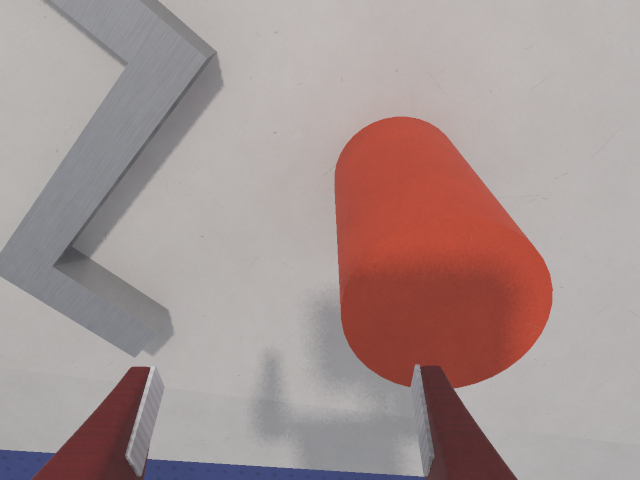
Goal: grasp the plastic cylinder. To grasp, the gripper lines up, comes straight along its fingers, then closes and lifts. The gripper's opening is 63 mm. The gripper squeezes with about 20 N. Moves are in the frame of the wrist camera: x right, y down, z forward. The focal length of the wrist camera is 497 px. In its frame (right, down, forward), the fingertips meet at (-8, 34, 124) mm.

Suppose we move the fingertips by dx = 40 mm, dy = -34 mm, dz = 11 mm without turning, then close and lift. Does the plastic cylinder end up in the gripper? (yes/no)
no
